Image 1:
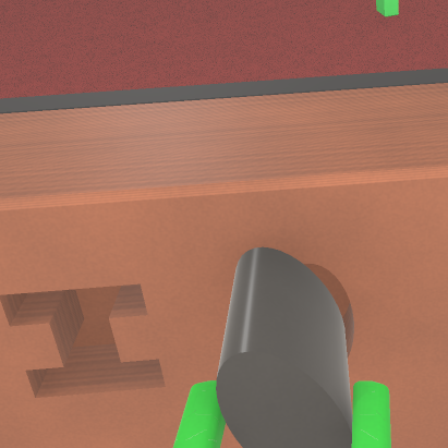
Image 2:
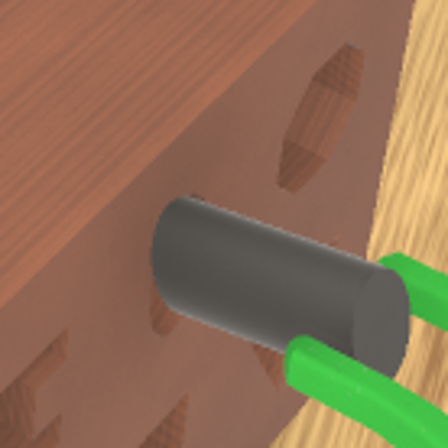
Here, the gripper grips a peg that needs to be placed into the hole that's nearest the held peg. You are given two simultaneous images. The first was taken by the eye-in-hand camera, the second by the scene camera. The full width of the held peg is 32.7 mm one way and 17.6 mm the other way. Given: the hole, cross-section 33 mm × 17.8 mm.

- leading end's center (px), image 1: [291, 308]
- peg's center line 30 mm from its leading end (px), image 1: [288, 397]
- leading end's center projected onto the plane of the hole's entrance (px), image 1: [292, 298]
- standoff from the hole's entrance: 3.2 mm
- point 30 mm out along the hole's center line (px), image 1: [311, 429]
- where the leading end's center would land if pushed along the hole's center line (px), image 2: [170, 248]
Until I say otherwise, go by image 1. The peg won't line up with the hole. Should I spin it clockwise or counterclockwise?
Spin it 28° clockwise.
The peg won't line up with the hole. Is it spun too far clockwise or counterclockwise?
It's spun 28° too far counterclockwise.
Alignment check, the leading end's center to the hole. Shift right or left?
right
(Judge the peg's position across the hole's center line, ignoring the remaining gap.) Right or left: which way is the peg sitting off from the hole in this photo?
left
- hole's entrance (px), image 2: [178, 266]
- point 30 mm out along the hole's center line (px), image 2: [327, 344]
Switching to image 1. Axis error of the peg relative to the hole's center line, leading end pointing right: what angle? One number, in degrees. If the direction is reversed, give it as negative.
-1
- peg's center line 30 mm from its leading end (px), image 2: [342, 314]
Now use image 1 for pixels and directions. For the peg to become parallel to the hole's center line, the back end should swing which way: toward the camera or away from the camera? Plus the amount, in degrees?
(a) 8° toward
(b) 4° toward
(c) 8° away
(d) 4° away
c
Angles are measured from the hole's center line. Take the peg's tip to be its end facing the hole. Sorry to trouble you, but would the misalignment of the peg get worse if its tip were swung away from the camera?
Yes
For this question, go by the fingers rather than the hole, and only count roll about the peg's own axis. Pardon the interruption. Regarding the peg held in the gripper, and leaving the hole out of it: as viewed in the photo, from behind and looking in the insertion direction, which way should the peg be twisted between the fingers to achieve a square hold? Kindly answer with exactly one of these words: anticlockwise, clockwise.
clockwise
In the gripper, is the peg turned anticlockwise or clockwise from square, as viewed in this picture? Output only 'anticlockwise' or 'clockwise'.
anticlockwise
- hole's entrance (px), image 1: [313, 324]
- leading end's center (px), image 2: [185, 256]
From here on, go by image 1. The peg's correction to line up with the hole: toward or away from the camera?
Away
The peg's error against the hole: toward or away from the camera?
Toward
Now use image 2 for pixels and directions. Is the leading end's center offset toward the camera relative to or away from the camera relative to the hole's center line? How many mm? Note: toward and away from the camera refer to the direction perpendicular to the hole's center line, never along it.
toward, 8.3 mm
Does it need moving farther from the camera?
Yes.
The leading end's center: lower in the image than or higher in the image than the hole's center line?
higher
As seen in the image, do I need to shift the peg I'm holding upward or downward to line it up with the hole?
downward
